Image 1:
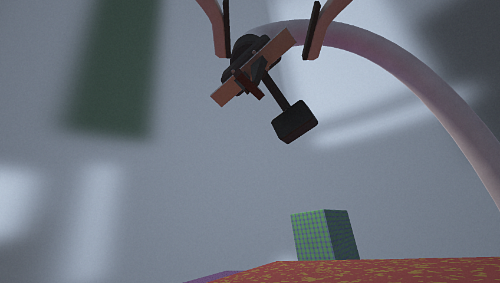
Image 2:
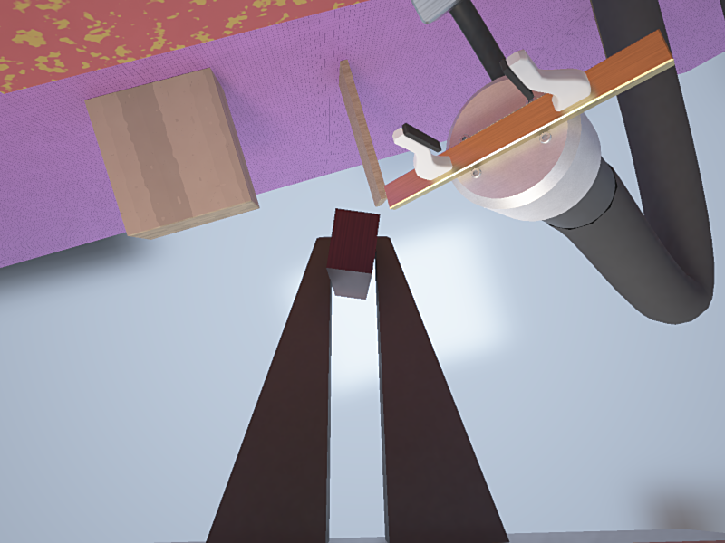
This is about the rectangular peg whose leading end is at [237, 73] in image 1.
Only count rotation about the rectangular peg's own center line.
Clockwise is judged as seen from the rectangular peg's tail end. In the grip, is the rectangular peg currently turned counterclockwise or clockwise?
clockwise

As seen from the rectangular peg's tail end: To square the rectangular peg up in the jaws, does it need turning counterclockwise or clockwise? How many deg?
9° counterclockwise
